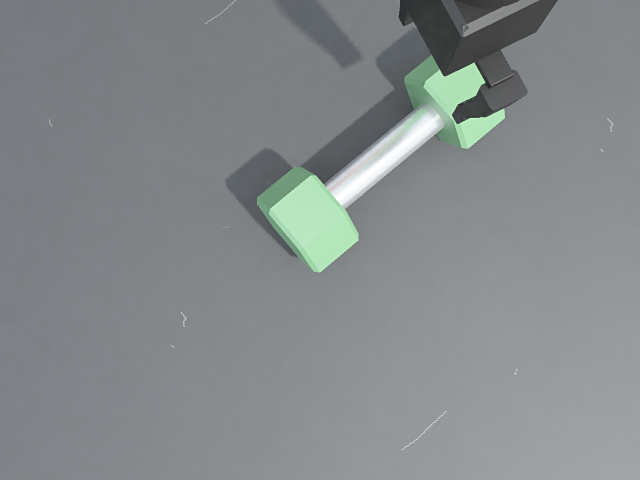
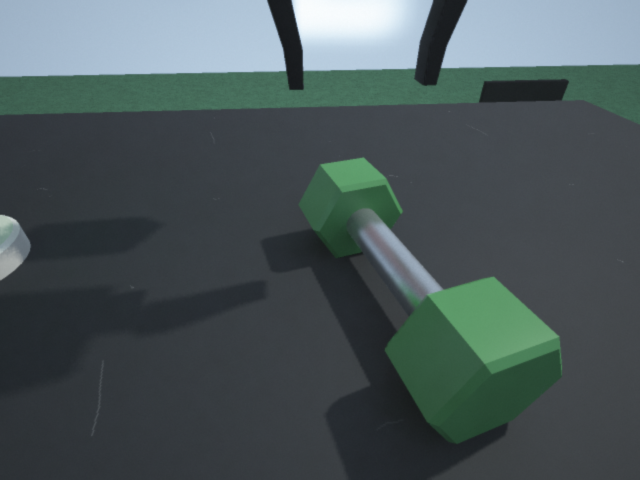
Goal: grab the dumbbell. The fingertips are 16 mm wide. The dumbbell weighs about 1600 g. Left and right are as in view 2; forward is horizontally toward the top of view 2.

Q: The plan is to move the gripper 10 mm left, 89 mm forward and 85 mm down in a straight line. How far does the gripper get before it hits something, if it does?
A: All the way
